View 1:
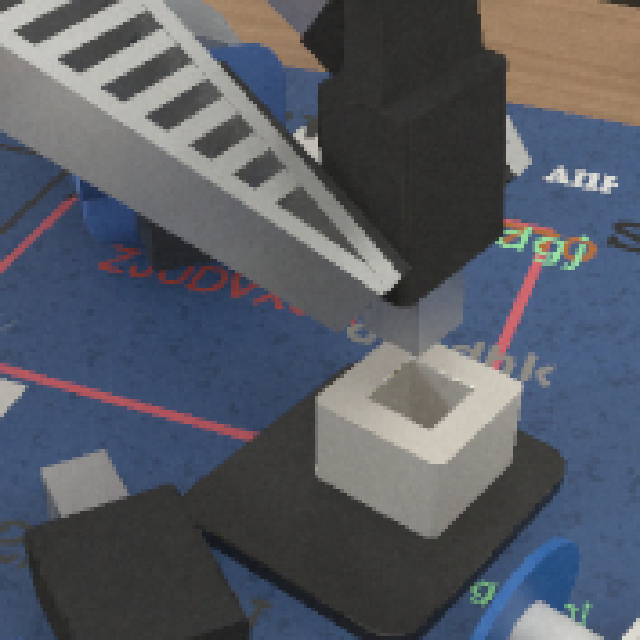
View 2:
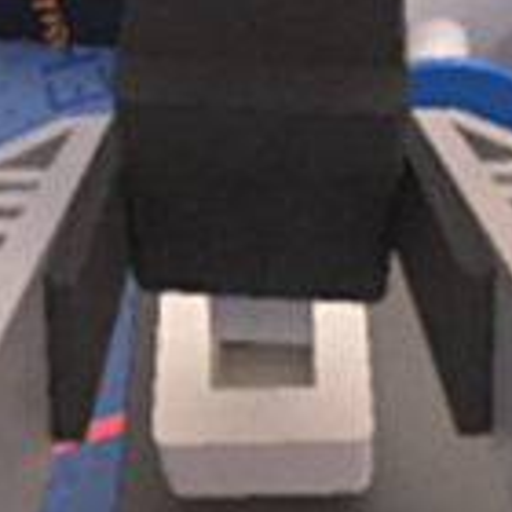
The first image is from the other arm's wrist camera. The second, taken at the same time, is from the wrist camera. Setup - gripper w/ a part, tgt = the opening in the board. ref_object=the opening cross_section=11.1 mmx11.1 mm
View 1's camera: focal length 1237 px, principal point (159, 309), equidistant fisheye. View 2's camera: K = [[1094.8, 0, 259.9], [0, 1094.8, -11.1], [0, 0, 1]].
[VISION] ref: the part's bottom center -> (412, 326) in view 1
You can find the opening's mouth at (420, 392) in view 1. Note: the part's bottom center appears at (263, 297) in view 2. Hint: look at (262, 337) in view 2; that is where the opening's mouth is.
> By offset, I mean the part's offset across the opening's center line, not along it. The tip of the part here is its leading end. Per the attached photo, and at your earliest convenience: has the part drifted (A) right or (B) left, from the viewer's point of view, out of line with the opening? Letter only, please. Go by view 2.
A
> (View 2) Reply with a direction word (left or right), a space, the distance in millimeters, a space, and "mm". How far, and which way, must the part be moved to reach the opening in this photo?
left 1 mm
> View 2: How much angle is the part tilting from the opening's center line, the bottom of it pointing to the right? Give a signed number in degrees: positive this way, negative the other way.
-3
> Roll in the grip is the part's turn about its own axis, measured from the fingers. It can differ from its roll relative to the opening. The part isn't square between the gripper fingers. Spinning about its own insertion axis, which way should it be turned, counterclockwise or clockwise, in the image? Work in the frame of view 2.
counterclockwise
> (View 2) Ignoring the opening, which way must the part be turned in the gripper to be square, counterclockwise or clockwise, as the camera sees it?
It must be turned counterclockwise in the gripper.
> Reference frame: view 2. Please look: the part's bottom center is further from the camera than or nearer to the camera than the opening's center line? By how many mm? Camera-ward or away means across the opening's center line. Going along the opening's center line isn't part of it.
nearer, 2 mm
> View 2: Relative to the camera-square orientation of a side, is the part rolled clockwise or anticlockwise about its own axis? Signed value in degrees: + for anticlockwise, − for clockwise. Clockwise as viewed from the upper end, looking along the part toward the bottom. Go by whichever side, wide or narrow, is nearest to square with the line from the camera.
-3
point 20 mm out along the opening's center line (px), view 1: (428, 277)
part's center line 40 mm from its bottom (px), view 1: (414, 65)
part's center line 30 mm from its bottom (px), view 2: (263, 109)
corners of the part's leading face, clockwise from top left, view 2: (221, 253), (312, 257), (309, 343), (212, 338)
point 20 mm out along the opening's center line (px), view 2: (250, 238)
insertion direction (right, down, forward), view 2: [0.06, 0.69, 0.72]
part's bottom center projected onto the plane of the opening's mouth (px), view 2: (269, 350)
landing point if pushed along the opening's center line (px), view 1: (408, 391)
